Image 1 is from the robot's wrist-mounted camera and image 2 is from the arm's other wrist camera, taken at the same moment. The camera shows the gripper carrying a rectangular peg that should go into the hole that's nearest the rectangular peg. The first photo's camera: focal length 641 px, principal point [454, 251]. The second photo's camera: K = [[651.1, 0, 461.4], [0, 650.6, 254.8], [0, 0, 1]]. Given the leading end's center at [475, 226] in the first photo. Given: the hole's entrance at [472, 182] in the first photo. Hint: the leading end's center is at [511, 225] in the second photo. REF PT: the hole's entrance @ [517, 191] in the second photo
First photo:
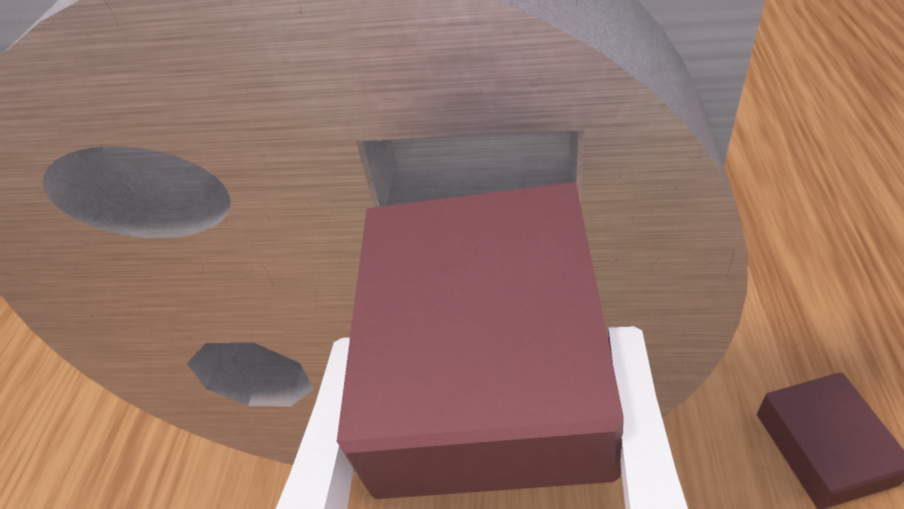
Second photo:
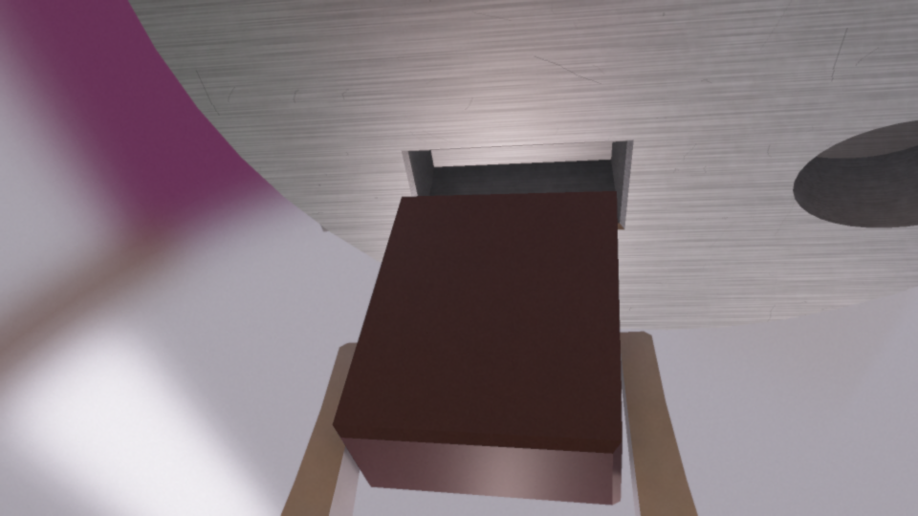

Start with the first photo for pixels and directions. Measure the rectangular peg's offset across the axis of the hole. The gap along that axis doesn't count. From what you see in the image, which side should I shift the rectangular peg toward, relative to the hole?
The left
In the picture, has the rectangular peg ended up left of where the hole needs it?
No
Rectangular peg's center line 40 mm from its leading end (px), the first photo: [483, 412]
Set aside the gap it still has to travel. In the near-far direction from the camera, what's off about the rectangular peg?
It's too far from the camera.
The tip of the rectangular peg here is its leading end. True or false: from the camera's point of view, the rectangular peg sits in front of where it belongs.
False
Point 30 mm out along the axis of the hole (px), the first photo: [464, 297]
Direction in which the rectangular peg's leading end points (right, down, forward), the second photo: [0.14, -0.73, 0.66]
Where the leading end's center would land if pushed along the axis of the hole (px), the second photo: [512, 186]
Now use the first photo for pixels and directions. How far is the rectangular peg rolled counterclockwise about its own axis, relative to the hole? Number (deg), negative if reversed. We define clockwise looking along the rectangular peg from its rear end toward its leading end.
3
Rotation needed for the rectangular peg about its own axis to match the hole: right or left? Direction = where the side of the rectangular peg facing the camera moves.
Right
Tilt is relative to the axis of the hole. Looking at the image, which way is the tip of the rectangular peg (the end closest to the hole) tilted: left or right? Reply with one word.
left
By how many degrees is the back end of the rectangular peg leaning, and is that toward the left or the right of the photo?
4°, toward the right.
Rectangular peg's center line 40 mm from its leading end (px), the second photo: [486, 415]
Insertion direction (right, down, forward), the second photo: [0.07, -0.74, 0.67]
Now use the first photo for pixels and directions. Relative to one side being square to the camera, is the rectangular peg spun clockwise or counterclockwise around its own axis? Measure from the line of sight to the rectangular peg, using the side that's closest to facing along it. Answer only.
Counterclockwise
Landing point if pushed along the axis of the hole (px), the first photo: [478, 187]
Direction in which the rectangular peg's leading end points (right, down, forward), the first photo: [-0.01, -0.73, 0.68]
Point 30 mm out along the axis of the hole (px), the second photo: [516, 309]
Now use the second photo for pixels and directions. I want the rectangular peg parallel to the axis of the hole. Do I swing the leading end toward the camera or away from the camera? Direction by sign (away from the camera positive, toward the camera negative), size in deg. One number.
0
